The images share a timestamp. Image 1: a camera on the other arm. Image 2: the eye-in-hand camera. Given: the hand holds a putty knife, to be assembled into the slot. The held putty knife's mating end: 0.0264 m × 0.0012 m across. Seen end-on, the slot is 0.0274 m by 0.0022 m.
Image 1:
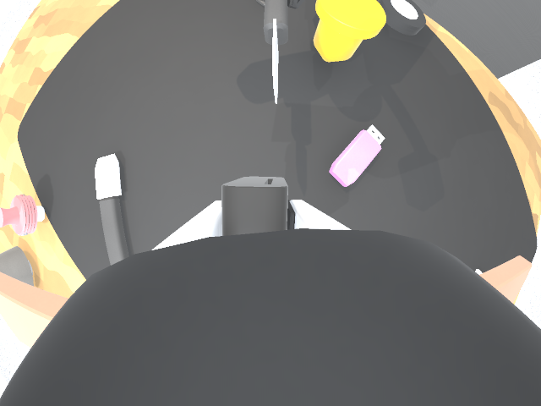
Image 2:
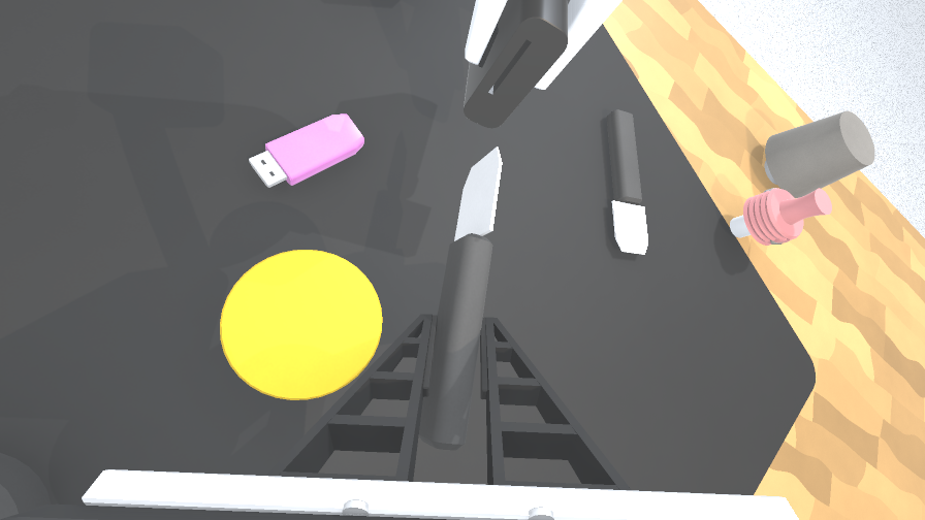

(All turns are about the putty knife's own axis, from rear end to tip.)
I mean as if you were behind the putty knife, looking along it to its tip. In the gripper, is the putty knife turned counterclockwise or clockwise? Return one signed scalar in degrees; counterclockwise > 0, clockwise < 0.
-27
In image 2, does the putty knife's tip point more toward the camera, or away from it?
away
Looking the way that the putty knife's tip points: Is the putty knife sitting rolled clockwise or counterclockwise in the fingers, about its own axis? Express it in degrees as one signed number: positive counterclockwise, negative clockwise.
-27
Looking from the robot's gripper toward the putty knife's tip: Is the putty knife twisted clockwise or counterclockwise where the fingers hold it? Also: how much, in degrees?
clockwise, 27°
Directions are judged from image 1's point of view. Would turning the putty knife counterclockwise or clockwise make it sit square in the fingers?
clockwise
